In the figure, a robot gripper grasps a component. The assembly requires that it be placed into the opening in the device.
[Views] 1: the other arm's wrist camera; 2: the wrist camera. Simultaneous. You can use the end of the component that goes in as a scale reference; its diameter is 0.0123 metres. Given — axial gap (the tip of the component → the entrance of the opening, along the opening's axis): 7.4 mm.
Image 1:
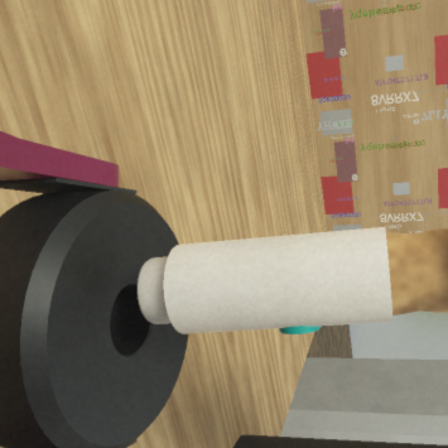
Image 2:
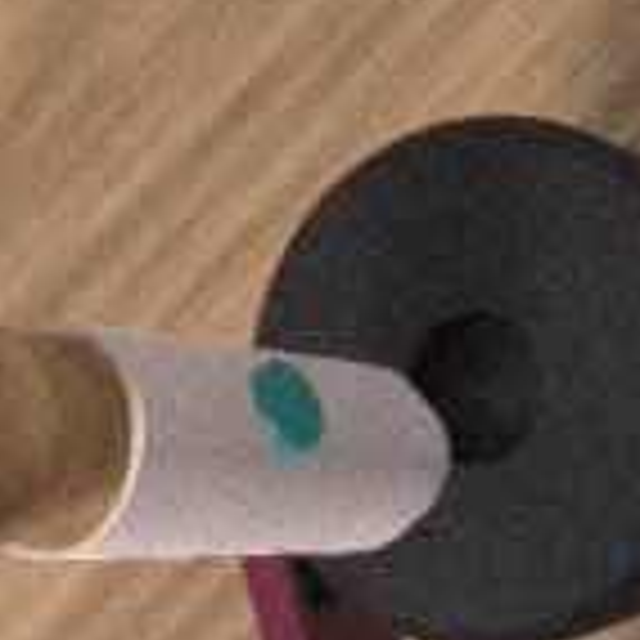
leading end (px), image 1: (153, 290)
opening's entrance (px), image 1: (133, 319)
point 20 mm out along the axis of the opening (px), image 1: (227, 322)
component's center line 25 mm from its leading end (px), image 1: (285, 281)
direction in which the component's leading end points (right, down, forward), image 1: [-0.99, 0.08, 0.15]
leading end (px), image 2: (393, 459)
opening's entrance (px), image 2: (473, 388)
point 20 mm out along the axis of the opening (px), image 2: (373, 384)
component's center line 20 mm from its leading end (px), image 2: (259, 451)
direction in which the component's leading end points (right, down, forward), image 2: [0.43, 0.18, 0.88]
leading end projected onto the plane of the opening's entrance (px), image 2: (429, 457)
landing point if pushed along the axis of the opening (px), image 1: (118, 290)
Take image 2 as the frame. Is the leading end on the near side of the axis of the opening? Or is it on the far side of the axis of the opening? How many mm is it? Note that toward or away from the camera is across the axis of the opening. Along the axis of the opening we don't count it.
5 mm to the far side
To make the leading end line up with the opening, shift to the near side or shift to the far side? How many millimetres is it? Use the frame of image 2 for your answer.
5 mm to the near side
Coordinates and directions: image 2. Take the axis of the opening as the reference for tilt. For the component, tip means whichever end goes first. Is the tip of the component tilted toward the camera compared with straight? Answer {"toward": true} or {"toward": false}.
{"toward": true}
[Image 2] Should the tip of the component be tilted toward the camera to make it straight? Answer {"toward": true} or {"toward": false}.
{"toward": false}
